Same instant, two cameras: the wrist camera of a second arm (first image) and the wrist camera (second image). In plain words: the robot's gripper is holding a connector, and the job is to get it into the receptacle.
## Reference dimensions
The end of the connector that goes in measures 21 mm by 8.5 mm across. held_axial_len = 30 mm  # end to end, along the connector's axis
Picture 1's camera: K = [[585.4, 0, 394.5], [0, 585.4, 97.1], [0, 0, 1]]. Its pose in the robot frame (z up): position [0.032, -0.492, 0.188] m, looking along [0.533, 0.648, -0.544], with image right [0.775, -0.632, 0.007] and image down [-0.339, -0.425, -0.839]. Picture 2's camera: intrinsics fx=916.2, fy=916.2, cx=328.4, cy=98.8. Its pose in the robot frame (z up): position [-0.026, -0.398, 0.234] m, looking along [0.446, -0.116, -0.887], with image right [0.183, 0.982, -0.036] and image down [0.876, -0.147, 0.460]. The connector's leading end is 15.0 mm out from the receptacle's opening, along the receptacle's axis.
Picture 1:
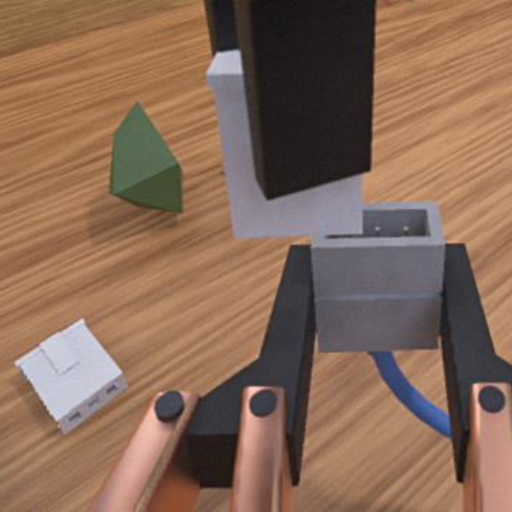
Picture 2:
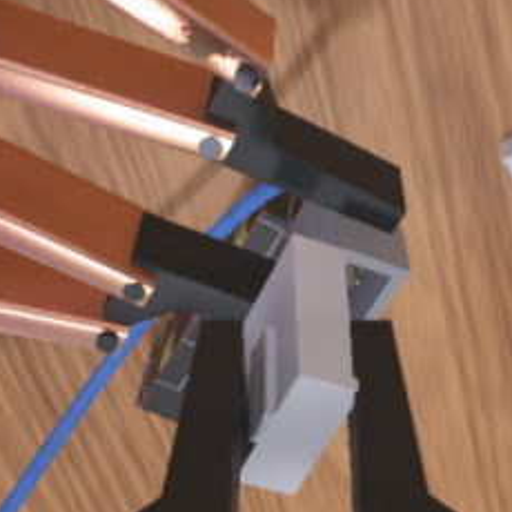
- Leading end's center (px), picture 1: (300, 220)
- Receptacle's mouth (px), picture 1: (377, 223)
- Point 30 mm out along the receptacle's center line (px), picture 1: (377, 96)
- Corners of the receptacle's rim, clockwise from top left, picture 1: (327, 210), (426, 208), (430, 236), (324, 238)
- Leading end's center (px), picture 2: (291, 286)
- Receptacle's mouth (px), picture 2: (343, 310)
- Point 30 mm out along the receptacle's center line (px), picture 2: (356, 441)
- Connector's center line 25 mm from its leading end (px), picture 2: (295, 409)
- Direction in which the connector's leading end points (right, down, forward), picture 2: [-0.06, -0.51, 0.86]
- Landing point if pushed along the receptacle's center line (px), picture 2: (289, 229)
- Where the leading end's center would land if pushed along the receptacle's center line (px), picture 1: (305, 286)

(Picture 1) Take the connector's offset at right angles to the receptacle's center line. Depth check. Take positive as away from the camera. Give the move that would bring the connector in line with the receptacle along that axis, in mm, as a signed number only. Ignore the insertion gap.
+16.6

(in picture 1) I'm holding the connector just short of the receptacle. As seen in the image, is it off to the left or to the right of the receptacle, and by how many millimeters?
To the left, 14.4 mm

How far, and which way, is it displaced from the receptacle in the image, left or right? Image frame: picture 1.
14.4 mm left

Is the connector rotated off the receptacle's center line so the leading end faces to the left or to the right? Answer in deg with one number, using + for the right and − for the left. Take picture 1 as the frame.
-0.2

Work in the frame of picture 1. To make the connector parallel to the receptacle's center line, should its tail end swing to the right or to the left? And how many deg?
Left, 0.2°

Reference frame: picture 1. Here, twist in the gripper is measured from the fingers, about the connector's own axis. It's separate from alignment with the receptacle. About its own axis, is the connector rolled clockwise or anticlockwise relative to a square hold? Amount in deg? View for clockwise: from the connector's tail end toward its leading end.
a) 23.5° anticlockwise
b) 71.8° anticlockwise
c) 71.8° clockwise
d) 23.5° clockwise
d

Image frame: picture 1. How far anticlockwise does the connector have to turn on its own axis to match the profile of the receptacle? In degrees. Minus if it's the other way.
-1.3

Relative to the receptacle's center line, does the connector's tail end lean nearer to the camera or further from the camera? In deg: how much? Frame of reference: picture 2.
Further, 0.3°
